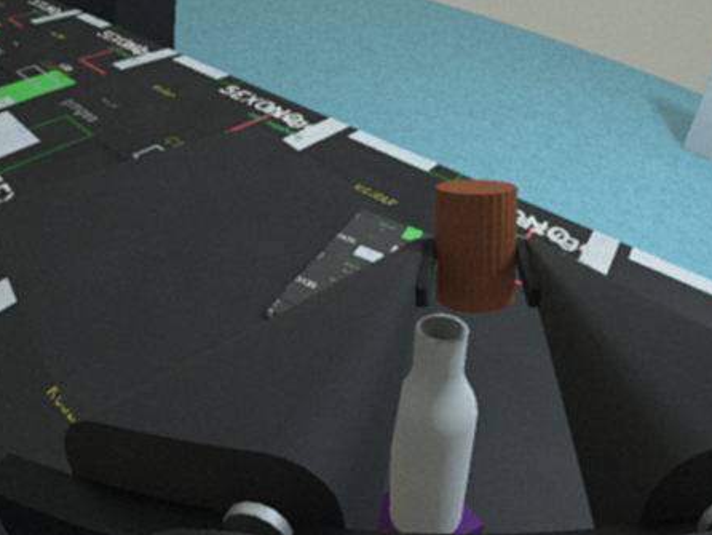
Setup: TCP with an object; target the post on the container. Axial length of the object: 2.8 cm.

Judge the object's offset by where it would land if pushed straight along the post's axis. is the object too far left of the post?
no

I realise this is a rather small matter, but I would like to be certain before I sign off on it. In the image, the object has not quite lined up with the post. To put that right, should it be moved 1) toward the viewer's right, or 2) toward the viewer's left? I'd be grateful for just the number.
2

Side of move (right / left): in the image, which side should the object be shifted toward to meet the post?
Left

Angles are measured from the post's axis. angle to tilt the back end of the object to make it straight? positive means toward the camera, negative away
+9°

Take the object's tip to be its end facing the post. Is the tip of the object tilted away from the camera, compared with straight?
No

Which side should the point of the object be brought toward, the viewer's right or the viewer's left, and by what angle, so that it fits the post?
The viewer's left, 6°

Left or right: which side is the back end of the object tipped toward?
Left

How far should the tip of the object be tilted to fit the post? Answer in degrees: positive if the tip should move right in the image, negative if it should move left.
-6°
